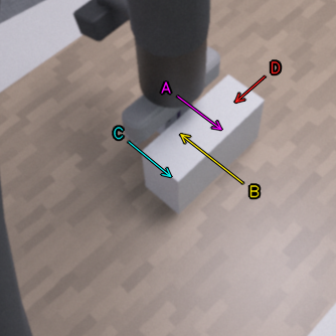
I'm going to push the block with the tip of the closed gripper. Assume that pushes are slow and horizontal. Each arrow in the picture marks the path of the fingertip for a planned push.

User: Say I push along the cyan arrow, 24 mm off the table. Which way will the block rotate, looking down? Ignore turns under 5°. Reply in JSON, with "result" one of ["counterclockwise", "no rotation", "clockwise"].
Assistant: {"result": "counterclockwise"}
